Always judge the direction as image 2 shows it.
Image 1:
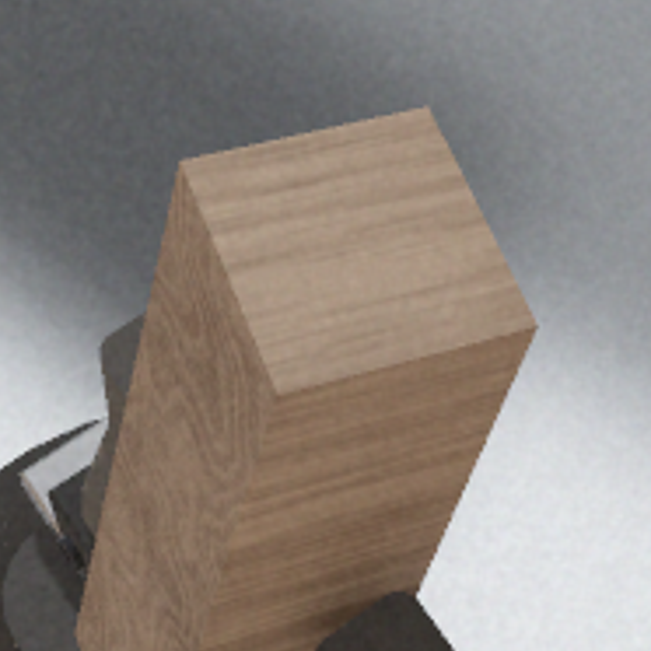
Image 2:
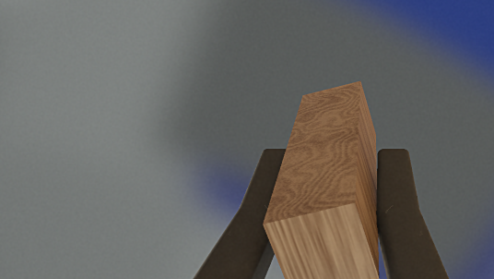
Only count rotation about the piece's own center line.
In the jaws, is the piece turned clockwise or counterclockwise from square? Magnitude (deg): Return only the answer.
14 degrees counterclockwise
